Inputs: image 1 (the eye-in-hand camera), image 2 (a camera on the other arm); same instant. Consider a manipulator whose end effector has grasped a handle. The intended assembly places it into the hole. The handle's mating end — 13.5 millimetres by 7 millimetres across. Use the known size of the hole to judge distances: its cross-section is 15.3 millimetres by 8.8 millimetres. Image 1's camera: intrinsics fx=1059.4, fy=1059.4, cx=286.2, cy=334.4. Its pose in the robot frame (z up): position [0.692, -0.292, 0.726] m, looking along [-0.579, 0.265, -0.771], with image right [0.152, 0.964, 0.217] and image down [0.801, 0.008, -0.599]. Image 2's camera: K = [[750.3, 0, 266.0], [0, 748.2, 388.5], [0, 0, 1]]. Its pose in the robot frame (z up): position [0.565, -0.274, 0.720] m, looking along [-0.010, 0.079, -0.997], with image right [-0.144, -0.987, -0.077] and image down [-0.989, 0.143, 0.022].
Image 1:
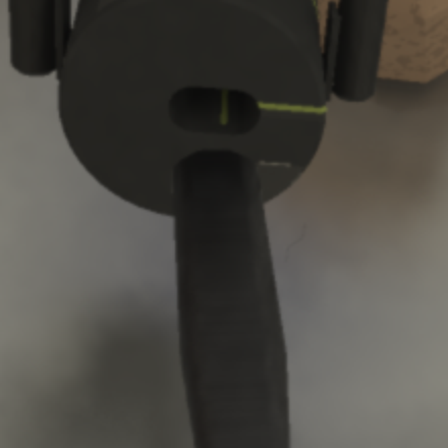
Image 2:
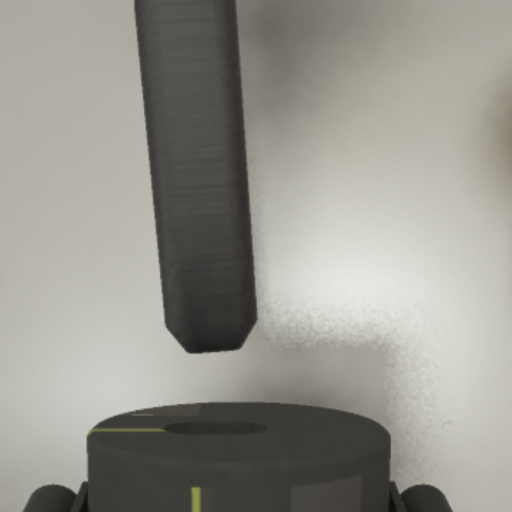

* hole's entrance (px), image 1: [214, 111]
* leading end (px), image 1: [213, 161]
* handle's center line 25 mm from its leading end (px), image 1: [223, 255]
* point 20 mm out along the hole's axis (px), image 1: [210, 184]
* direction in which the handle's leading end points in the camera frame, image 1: [-0.11, -0.65, 0.75]
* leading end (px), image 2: [213, 350]
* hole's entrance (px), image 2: [216, 427]
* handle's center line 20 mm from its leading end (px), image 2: [202, 210]
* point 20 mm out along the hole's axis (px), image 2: [216, 290]
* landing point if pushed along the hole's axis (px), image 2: [214, 425]
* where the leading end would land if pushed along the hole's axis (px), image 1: [215, 121]

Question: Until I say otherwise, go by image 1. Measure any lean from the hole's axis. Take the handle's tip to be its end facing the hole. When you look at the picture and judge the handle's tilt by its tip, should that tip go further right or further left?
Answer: The tip should go further right.

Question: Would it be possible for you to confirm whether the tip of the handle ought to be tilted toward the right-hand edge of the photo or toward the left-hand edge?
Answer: It ought to be tilted toward the right-hand edge.

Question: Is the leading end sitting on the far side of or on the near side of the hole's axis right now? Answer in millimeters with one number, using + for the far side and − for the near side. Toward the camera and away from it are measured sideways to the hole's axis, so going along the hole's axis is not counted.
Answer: 2

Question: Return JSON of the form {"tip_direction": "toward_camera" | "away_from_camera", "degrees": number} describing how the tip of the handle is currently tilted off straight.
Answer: {"tip_direction": "away_from_camera", "degrees": 4.2}

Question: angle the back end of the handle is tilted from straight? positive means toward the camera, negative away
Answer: +4.2°

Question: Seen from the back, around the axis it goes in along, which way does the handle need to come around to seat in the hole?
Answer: Clockwise

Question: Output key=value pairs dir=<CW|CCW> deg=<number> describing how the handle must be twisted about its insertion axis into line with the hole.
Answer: dir=CW deg=3.8

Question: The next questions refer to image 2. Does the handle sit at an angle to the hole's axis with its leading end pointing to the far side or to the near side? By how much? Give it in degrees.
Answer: 4.1° to the far side

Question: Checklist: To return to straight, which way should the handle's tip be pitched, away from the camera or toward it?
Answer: The tip should be pitched 4.1° toward the camera.
